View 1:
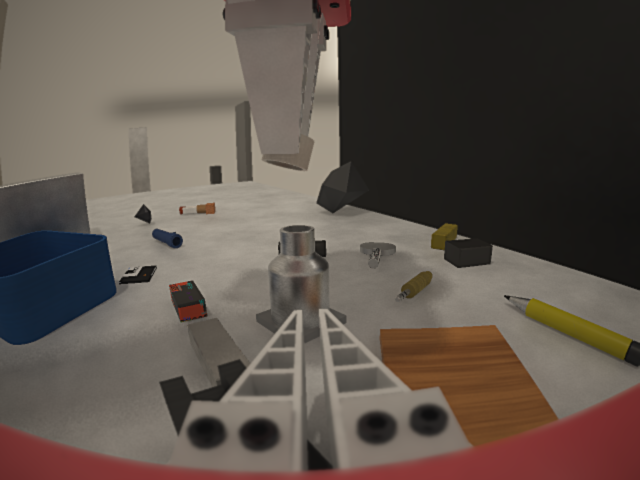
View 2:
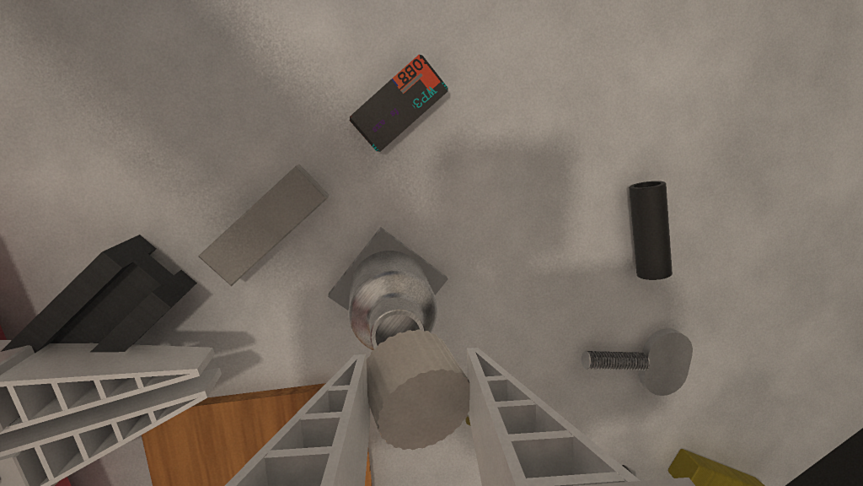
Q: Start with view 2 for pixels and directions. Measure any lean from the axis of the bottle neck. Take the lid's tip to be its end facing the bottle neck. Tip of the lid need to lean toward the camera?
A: No
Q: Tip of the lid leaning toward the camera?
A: Yes
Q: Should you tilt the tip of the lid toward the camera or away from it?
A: away
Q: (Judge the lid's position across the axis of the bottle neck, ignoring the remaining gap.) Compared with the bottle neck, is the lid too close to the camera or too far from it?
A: Too close
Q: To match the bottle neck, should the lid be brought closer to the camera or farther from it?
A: Farther
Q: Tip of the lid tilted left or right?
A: Left
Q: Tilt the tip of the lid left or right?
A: Right
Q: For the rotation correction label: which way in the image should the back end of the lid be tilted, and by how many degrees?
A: Left, 11°
